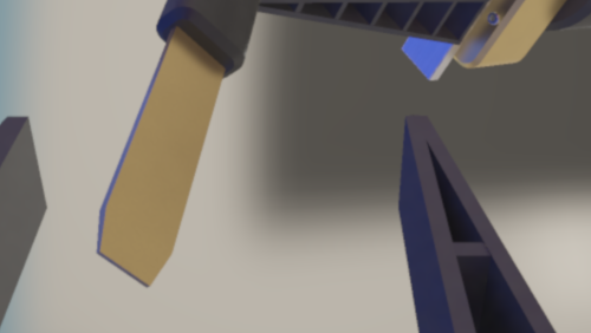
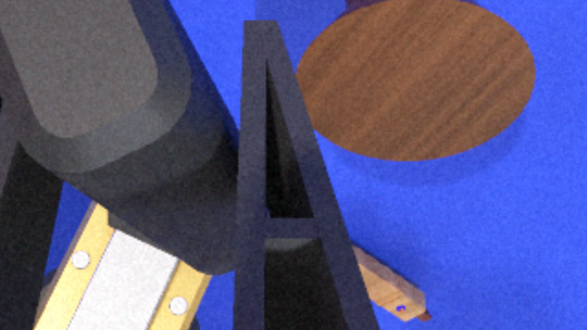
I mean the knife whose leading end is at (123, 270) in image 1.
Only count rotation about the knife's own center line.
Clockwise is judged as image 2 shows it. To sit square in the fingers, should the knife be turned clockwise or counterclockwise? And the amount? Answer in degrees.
Clockwise, 25°
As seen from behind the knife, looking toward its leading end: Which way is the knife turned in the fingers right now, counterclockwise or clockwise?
Counterclockwise
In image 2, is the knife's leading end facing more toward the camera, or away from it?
Away
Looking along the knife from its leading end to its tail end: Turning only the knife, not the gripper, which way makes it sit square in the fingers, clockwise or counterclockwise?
Counterclockwise
